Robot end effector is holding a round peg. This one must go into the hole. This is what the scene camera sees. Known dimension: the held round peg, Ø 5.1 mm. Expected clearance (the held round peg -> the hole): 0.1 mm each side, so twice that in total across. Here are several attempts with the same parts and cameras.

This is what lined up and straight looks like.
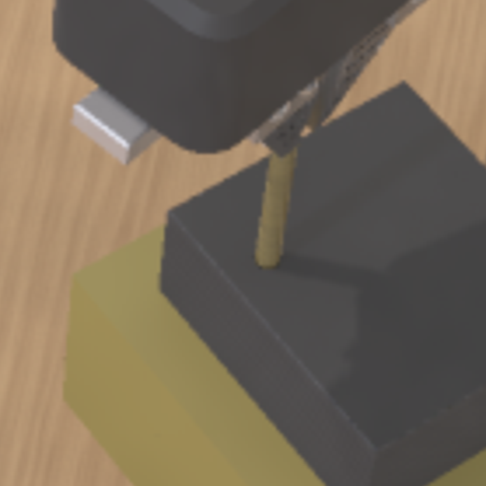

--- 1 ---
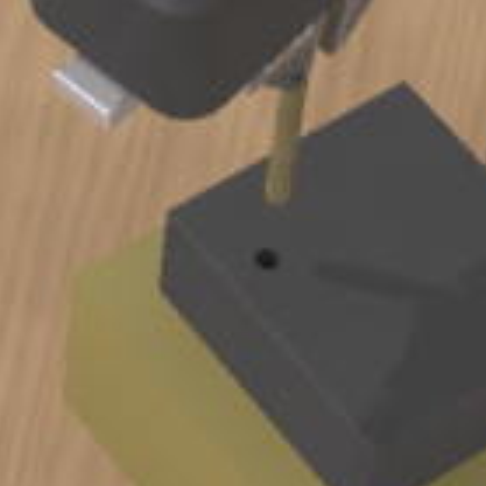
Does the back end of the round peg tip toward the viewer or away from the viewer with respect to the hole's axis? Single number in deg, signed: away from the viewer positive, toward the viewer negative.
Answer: -1

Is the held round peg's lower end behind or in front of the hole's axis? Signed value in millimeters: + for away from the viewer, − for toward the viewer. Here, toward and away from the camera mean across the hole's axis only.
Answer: 0.0

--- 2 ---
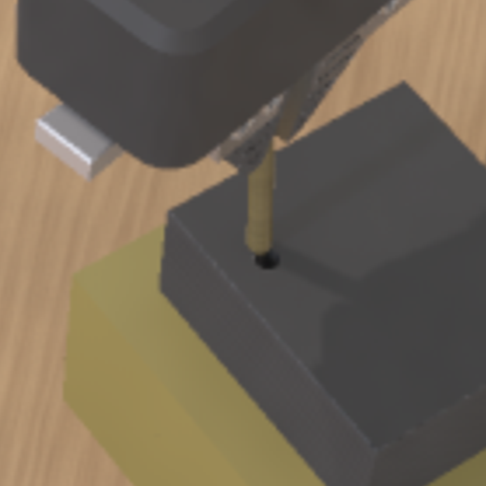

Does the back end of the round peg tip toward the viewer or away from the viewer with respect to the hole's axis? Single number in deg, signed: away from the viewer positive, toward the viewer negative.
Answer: -9

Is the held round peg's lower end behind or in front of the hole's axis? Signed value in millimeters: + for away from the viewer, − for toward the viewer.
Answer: 2.9
